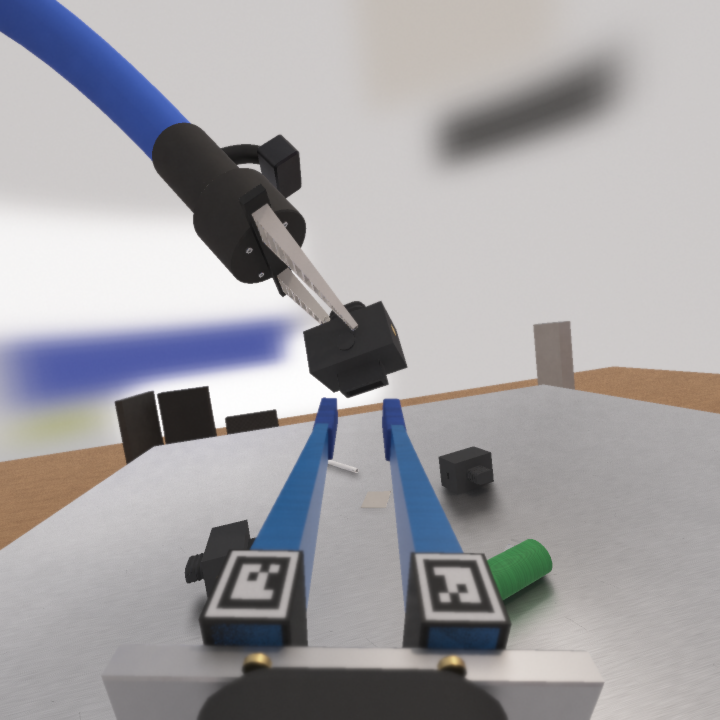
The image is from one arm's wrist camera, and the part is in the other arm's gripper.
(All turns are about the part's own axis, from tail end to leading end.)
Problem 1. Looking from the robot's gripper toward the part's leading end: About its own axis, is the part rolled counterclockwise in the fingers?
No
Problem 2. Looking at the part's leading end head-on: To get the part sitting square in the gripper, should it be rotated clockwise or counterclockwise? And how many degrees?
Clockwise, 19°
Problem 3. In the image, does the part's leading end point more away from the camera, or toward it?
Toward
